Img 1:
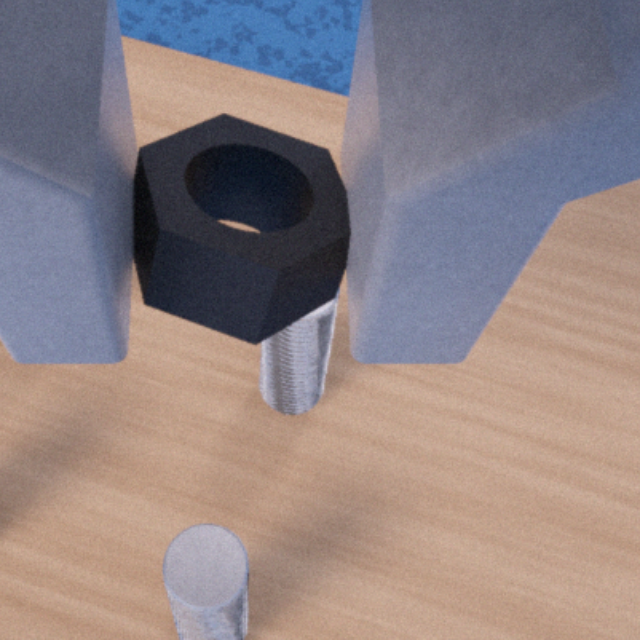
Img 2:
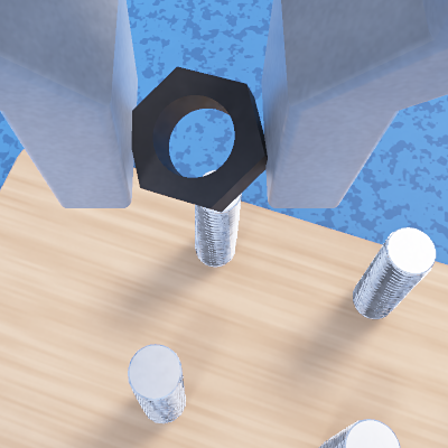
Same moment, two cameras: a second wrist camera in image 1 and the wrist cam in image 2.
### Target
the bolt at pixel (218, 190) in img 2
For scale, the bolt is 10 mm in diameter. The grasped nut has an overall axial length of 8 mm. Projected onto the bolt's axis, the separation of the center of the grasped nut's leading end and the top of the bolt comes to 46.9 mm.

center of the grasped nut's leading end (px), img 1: [228, 263]
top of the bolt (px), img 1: [205, 565]
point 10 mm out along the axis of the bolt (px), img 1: [203, 543]
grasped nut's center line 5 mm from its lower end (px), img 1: [240, 219]
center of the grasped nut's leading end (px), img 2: [206, 145]
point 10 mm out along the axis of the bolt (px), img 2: [219, 169]
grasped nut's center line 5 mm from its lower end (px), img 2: [198, 140]
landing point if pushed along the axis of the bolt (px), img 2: [204, 257]
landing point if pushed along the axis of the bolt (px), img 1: [231, 444]
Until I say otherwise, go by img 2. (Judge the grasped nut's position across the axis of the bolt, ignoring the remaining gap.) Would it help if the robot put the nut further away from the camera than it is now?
Yes
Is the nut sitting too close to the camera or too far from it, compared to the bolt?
Too close
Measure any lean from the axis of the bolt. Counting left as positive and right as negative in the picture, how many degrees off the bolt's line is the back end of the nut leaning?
11°
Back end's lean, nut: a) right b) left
b
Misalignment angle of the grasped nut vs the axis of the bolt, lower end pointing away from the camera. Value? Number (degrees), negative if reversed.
19
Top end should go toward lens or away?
away
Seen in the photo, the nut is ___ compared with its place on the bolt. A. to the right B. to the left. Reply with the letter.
B
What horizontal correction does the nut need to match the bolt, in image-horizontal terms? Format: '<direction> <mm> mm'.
right 2.3 mm
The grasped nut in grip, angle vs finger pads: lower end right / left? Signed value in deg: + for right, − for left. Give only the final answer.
11
